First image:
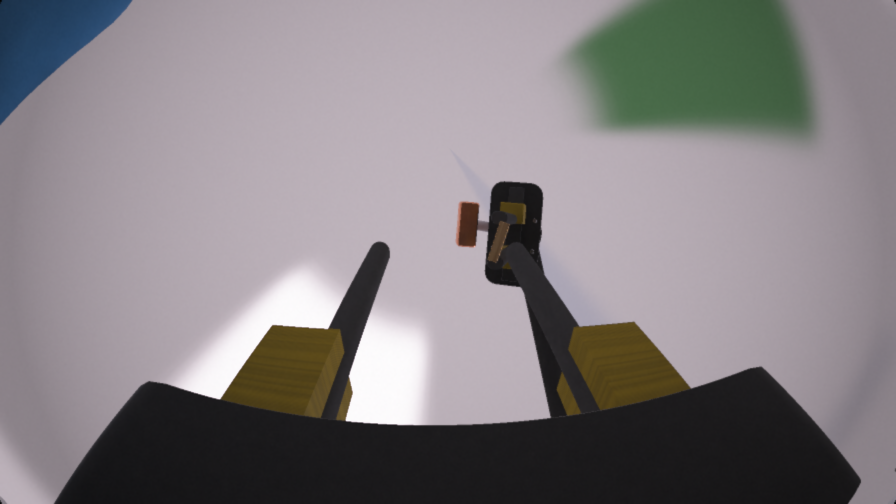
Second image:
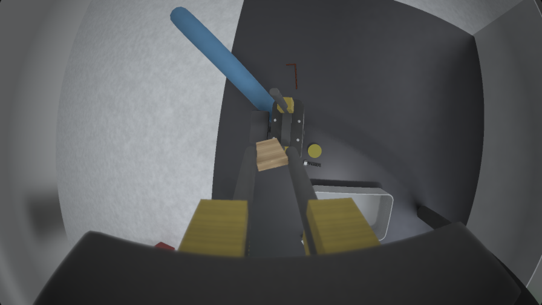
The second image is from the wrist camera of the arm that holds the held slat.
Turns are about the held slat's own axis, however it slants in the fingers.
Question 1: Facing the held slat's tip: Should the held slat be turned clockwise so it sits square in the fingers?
no

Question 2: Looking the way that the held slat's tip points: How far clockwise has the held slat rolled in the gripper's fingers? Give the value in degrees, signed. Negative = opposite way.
-13.4
